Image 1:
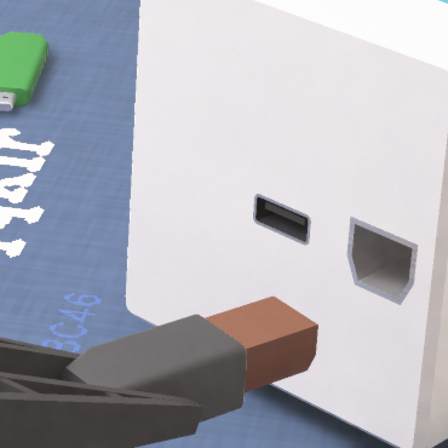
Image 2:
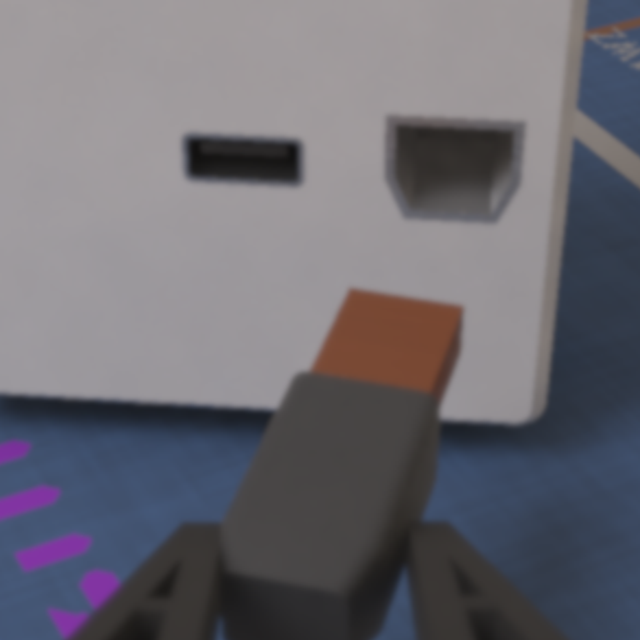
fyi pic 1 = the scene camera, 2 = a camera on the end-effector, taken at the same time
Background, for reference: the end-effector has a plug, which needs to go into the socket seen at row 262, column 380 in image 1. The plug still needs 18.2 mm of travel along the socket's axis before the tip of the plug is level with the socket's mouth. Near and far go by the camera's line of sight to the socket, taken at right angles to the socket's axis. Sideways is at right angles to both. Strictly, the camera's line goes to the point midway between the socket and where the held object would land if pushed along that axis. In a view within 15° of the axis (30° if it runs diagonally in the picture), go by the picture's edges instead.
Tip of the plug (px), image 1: (294, 334)
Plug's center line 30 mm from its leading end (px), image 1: (157, 381)
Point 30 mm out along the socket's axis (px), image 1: (271, 315)
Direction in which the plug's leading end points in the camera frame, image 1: [0.79, -0.20, 0.57]
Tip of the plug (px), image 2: (405, 334)
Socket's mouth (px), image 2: (452, 170)
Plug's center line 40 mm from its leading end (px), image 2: (300, 583)
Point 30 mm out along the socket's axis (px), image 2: (440, 325)
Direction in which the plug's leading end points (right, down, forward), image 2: [0.26, -0.65, 0.72]
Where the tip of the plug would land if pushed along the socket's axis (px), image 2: (415, 243)
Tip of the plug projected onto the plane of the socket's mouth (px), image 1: (359, 302)

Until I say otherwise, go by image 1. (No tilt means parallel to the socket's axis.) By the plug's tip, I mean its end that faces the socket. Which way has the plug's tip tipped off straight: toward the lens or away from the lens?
Toward the lens, by 8.1°.

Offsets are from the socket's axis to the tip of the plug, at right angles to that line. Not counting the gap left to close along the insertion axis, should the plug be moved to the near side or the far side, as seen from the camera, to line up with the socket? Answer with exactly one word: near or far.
near

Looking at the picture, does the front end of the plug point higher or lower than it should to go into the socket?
lower

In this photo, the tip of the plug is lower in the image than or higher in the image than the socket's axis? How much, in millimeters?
Lower, 4.7 mm

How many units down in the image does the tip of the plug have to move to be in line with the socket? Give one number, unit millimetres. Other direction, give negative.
-4.7
